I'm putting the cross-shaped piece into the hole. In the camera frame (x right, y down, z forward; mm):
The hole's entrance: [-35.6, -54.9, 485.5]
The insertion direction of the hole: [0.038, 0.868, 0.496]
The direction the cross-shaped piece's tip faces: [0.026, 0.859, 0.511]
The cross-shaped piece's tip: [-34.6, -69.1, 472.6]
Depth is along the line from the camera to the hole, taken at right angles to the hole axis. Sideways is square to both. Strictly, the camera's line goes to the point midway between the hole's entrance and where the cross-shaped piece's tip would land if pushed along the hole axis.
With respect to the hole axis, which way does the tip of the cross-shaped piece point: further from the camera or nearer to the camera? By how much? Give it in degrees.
1.0° further

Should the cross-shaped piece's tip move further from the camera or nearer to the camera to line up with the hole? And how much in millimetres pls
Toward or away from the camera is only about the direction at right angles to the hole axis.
4.3 mm further

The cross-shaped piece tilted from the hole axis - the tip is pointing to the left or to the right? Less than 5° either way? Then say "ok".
ok

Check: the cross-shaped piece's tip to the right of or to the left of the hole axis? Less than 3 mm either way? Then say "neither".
neither
